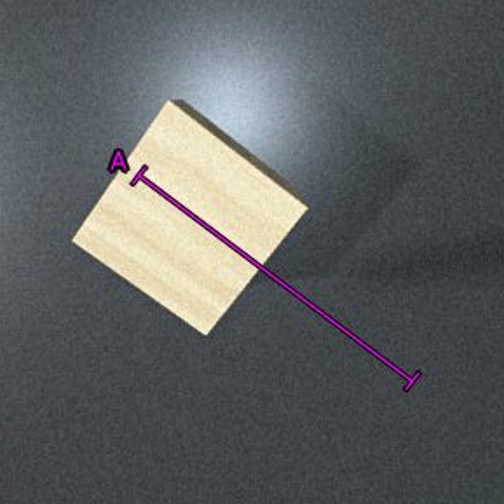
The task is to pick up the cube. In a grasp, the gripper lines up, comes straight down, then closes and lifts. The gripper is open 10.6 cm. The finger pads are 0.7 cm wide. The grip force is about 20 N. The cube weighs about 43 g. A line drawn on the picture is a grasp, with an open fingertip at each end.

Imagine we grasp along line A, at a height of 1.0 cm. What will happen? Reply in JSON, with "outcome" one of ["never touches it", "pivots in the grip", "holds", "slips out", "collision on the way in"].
{"outcome": "collision on the way in"}
